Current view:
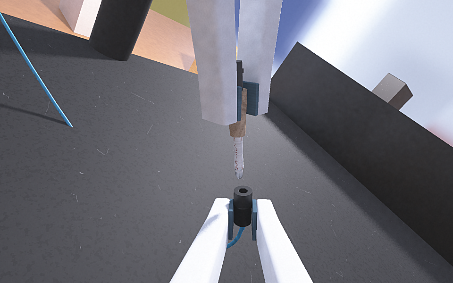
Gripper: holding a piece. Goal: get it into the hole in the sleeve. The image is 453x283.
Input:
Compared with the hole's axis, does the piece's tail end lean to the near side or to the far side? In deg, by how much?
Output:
3° to the near side
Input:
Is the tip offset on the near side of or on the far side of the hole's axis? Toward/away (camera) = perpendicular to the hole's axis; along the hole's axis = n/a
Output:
Far side
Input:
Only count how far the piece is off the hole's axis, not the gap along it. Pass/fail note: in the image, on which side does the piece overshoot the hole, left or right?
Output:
Left
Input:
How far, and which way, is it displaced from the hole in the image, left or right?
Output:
2.5 mm left
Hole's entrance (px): (243, 190)
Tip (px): (239, 178)
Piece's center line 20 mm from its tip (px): (238, 149)
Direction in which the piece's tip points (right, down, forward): [0.05, 0.91, 0.41]
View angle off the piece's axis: 58°
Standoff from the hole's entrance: 7.5 mm
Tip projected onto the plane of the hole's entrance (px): (239, 188)
